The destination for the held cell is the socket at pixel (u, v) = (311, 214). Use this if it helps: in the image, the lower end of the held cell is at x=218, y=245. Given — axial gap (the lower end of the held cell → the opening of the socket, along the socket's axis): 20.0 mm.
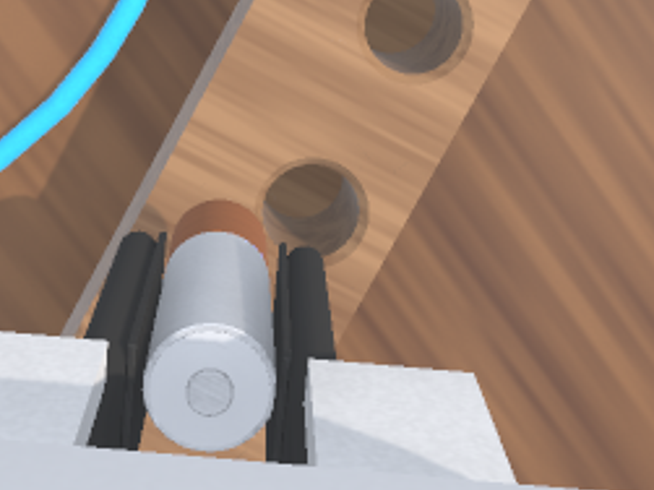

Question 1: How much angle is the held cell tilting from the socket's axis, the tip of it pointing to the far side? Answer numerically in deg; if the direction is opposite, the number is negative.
1
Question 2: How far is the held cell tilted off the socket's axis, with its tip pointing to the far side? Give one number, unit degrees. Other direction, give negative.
1
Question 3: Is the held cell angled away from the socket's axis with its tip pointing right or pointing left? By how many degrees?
1 degree right
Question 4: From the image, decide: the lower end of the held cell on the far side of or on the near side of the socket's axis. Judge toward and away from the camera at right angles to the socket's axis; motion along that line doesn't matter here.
Near side
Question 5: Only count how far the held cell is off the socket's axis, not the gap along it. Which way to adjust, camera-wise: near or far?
Far.
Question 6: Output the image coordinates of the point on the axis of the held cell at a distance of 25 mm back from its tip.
x=215, y=304
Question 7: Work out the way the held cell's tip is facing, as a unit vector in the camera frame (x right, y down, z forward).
[-0.02, -0.12, 0.99]
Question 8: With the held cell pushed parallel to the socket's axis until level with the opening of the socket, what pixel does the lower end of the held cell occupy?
x=218, y=207
